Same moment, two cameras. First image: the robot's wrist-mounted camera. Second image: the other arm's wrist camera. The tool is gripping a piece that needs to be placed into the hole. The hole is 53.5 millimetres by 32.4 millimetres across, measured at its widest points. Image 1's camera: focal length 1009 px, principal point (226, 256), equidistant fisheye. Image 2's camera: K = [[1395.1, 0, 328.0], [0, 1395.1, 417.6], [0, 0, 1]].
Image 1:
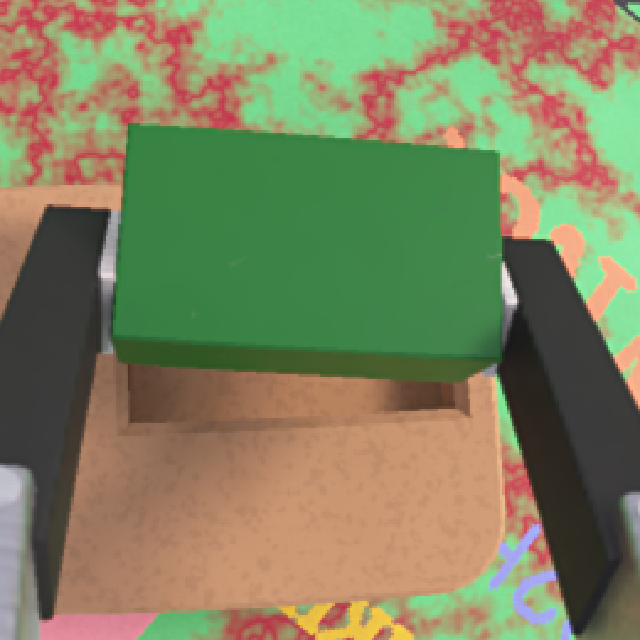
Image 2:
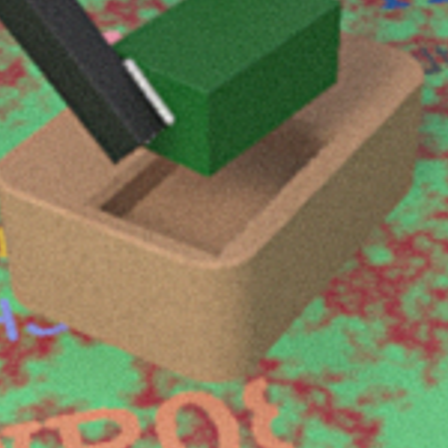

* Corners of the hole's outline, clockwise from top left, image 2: (96, 202), (219, 96), (329, 135), (214, 249)
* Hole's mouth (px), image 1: (291, 316)
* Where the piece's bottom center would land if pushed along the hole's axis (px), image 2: (227, 168)
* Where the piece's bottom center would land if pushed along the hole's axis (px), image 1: (284, 302)
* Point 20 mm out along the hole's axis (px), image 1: (305, 290)
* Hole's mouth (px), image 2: (217, 167)
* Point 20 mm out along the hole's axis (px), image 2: (215, 95)

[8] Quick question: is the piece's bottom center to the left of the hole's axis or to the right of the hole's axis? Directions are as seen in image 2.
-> Right
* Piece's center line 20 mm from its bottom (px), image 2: (226, 30)
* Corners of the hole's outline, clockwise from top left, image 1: (123, 226), (440, 216), (458, 406), (128, 422)
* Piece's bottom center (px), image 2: (227, 108)
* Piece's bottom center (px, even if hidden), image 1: (295, 279)
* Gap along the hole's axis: 16.9 mm

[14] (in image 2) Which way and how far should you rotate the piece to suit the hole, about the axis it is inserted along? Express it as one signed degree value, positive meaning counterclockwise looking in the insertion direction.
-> +6°

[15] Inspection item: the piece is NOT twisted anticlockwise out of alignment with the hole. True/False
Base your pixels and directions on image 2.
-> True
